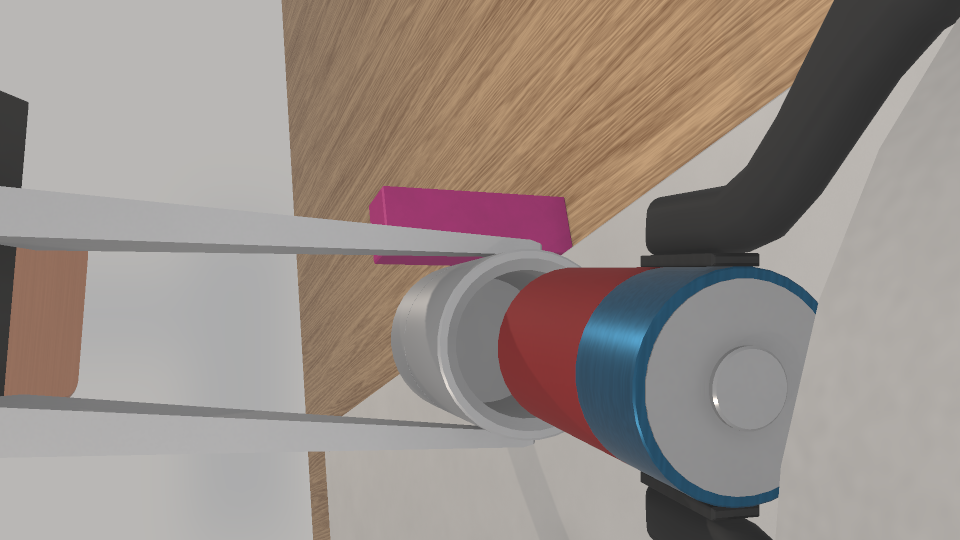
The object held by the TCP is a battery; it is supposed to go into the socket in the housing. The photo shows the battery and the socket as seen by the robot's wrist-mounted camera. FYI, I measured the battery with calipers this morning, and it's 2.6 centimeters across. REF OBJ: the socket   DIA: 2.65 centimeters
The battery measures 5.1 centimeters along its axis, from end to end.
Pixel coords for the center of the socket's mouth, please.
(531, 344)
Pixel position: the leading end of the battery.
(572, 346)
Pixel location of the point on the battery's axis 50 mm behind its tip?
(745, 387)
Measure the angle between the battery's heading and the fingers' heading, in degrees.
0.0°
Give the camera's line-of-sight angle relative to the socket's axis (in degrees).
18.8°
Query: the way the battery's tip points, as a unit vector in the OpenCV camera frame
[-0.26, 0.00, 0.96]
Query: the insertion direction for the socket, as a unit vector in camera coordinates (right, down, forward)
[-0.26, 0.06, 0.96]
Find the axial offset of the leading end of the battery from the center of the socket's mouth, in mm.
12 mm
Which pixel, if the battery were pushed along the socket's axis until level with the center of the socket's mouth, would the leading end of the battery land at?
(548, 344)
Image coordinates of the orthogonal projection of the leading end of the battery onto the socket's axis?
(554, 346)
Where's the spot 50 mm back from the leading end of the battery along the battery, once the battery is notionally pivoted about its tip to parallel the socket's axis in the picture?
(745, 361)
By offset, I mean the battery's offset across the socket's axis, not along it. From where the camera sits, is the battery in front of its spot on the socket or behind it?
behind
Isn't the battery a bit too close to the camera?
No
